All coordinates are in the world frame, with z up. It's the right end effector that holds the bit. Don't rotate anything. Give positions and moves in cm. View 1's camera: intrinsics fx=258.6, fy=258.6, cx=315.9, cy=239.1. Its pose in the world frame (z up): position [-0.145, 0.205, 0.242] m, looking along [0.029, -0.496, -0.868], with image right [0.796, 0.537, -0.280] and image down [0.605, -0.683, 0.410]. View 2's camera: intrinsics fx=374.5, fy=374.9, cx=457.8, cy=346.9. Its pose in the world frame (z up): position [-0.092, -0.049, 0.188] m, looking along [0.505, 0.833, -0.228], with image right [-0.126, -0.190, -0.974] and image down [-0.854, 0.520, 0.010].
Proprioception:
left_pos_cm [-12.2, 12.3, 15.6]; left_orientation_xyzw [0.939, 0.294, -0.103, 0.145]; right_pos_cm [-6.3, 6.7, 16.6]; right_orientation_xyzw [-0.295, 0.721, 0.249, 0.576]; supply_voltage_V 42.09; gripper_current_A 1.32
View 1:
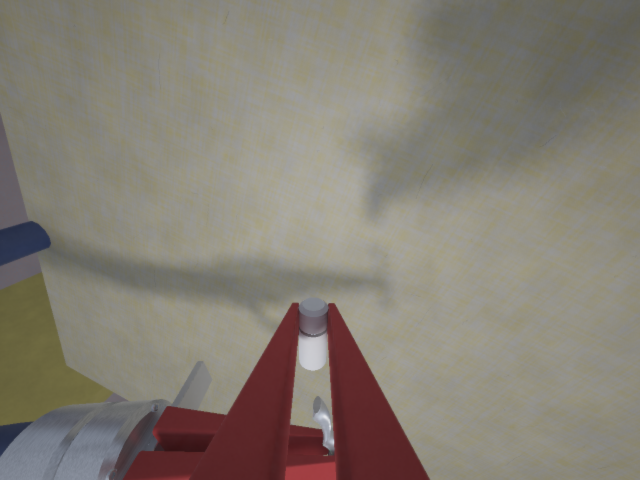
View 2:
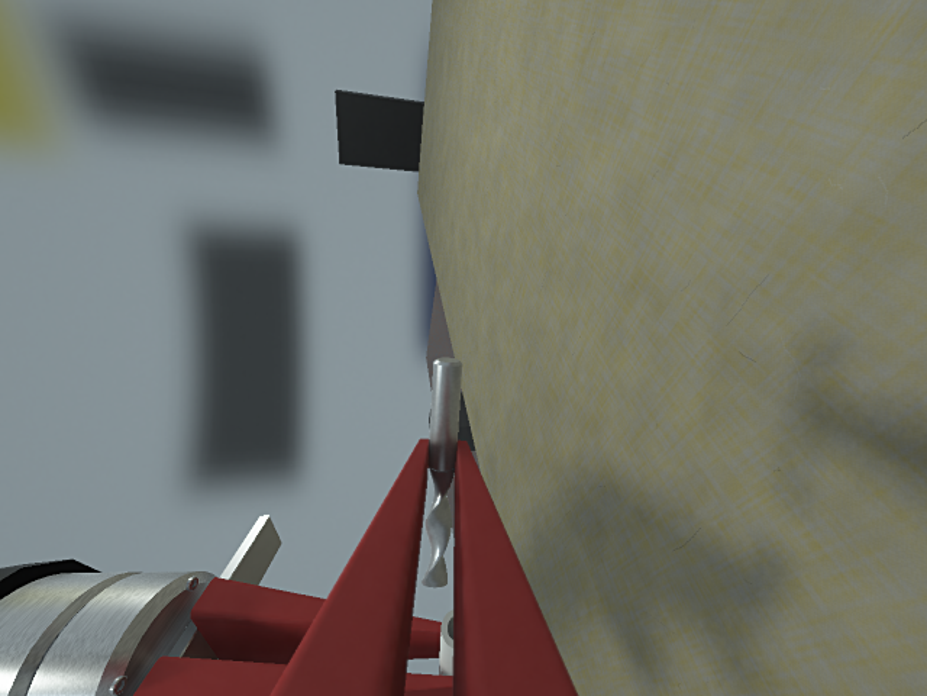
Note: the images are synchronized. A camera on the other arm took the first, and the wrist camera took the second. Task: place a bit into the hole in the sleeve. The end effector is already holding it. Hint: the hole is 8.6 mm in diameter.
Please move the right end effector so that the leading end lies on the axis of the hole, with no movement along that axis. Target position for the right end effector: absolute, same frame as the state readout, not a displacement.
[-6.7, 6.4, 15.8]
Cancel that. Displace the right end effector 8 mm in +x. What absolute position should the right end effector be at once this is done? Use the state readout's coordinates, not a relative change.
[-5.5, 6.7, 16.6]
